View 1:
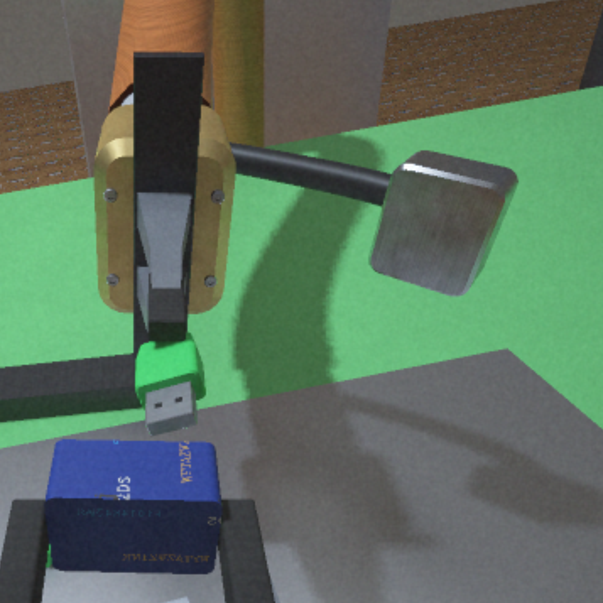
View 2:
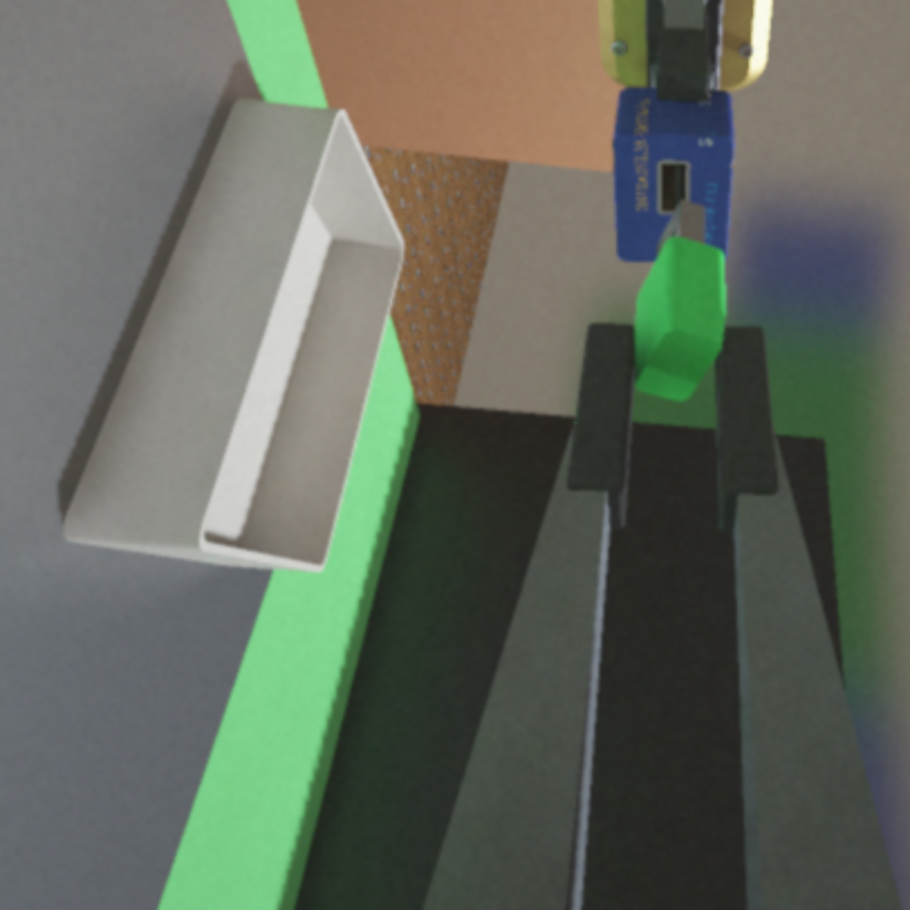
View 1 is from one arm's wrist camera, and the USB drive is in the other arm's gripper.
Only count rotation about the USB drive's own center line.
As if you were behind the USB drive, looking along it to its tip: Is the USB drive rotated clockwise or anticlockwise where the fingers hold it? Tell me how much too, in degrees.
clockwise, 21 deg

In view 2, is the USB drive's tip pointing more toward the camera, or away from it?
away

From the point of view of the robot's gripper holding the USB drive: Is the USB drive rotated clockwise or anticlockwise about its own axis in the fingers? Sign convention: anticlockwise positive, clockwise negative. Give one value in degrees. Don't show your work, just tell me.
-21

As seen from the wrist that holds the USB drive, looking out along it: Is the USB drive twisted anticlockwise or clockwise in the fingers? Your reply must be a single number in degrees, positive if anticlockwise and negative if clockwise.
-21
